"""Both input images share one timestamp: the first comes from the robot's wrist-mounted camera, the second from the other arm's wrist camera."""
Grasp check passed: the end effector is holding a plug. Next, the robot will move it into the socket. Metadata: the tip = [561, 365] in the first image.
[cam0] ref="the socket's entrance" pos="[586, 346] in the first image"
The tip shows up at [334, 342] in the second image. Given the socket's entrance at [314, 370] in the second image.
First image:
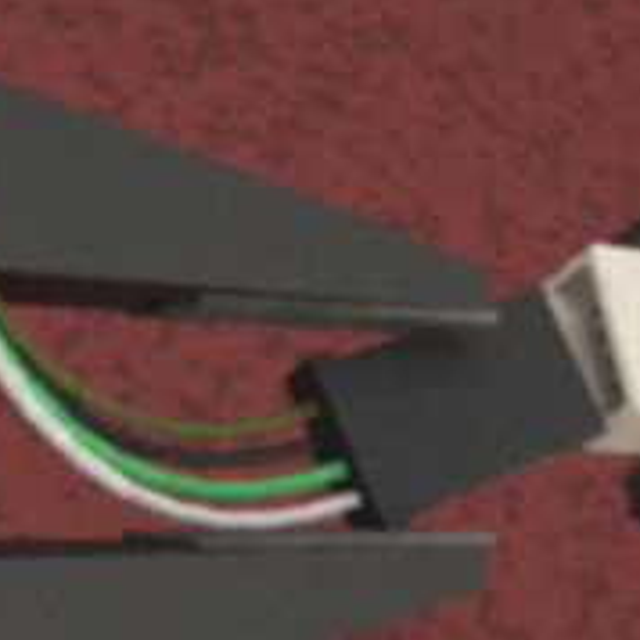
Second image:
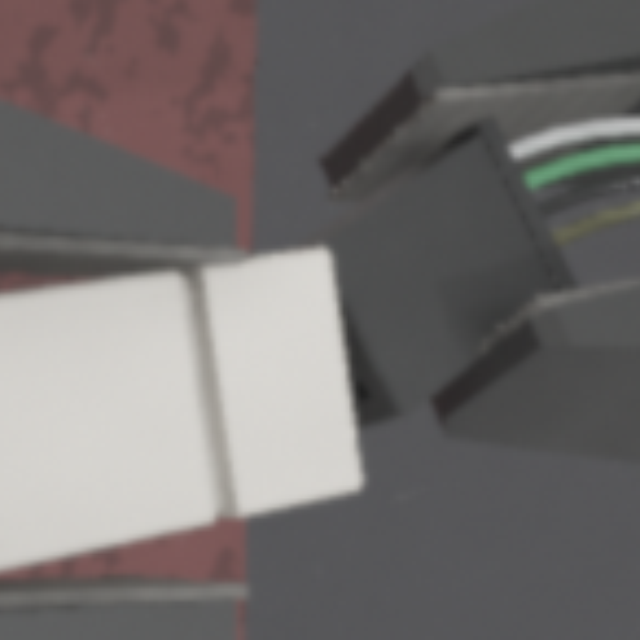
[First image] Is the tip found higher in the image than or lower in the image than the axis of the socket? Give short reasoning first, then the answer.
Tip at [561, 365], socket at [586, 346]
Gap along the axis ≈ 2.6 mm
Pushed straight in, it lands at [585, 368]
Its miss has a component of 21.7 px toward the bottom of the picture
Scale that way ≈ 12.01 px/mm
Offset = 21.7 / 12.01 = 1.8 mm
So: lower

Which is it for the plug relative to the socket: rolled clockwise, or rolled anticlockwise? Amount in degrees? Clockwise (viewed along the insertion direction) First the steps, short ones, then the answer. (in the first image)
Across its tip, its midline runs from [528, 294] to [594, 437]
Matched to the socket, that would run from [523, 298] to [599, 433]
So it's rolled about 7° clockwise
So: clockwise, 7°

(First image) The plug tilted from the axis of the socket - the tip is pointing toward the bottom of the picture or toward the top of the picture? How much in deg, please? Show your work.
Tip at [561, 365]
20 mm back along its center line: [362, 443]
If it were straight, that would be at [359, 344]
The difference has a component of 98.4 px toward the bottom of the picture
At about 13.19 px/mm, that's 98.4 / 13.19 = 7.5 mm
Its rear end leans asin(7.5 / 20) = 22° that way, so its tip points toward the top of the picture
So: up, 22°

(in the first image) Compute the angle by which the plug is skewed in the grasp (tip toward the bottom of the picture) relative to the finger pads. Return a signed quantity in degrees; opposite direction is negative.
-20

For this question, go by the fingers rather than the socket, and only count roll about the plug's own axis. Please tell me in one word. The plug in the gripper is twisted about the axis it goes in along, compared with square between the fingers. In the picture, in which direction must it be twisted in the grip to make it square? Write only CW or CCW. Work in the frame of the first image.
CW

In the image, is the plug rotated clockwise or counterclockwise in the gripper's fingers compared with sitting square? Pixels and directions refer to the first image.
counterclockwise
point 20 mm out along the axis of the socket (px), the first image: [389, 323]
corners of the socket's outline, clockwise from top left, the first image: [549, 291], [587, 262], [626, 404], [586, 431]
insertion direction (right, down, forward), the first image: [0.81, 0.06, 0.59]
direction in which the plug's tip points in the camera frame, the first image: [0.80, -0.31, 0.52]
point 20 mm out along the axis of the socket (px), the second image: [538, 329]
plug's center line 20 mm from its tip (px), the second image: [490, 225]
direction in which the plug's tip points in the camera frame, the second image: [-0.61, 0.47, -0.64]
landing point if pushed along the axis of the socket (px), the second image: [303, 347]

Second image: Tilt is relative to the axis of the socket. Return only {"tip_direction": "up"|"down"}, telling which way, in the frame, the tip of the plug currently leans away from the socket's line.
{"tip_direction": "down"}
